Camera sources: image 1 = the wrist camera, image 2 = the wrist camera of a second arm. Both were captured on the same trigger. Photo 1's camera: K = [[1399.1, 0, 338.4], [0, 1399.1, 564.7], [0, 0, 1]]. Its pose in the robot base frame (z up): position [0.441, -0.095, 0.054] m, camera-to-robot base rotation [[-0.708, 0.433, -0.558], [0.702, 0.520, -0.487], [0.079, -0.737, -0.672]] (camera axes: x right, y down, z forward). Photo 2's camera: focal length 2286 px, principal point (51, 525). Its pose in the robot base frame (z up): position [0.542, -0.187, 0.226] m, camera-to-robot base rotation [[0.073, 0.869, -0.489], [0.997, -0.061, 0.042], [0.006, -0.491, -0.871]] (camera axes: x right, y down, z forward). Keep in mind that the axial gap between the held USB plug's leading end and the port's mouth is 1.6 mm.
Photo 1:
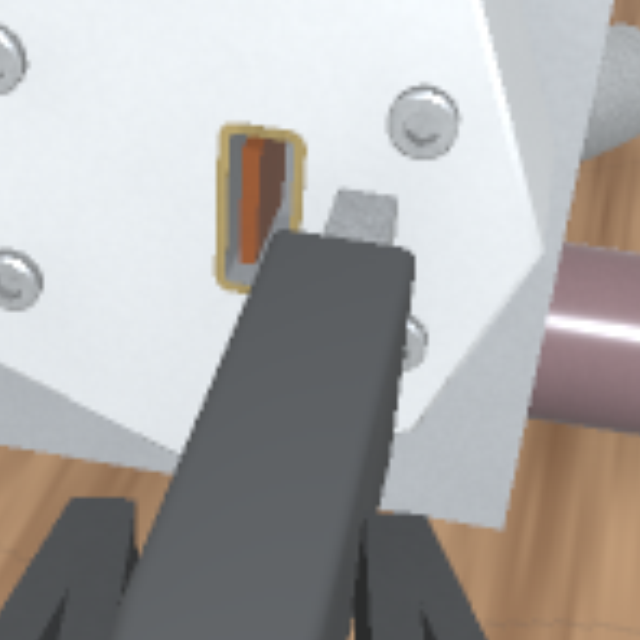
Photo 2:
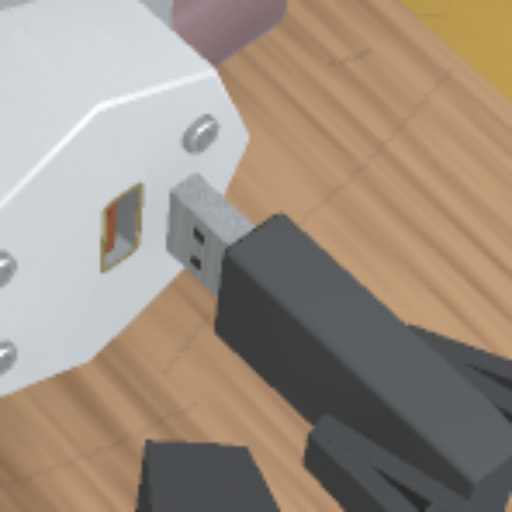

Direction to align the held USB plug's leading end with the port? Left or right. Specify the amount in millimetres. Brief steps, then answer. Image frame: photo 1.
Tip at (361, 263), port at (258, 214)
Gap along the axis ≈ 1.6 mm
Pushed straight in, it lands at (364, 253)
Its miss has a component of 112.9 px right
Scale that way ≈ 13.26 px/mm
Offset = 112.9 / 13.26 = 8.5 mm
Answer: left, 8.5 mm
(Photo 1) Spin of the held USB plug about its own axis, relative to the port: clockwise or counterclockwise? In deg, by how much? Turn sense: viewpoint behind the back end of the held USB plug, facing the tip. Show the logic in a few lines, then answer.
Across its tip, its midline runs from (332, 259) to (391, 268)
Matched to the port, that would run from (332, 259) to (391, 268)
So it's rolled about 0°
Answer: 0°
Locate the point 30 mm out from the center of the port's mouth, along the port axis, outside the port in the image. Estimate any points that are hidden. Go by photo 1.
(155, 450)
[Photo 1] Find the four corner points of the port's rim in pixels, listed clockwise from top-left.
(229, 132), (295, 142), (286, 290), (225, 281)
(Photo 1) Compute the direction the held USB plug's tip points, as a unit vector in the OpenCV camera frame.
[0.16, -0.65, 0.74]
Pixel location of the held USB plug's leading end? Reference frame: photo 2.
(180, 210)
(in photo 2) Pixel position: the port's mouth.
(121, 228)
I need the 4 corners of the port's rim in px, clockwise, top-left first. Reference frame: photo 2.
(107, 207), (138, 186), (134, 248), (104, 268)
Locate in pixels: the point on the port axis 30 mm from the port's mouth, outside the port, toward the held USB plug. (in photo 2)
(289, 387)
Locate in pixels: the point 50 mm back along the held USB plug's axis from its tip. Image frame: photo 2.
(467, 479)
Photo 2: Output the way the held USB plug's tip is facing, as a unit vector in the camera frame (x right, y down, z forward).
[-0.64, -0.67, 0.37]
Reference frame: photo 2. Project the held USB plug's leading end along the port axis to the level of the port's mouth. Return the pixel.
(171, 203)
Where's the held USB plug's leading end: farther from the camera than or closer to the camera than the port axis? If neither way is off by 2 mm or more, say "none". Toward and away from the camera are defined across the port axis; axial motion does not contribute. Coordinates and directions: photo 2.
farther
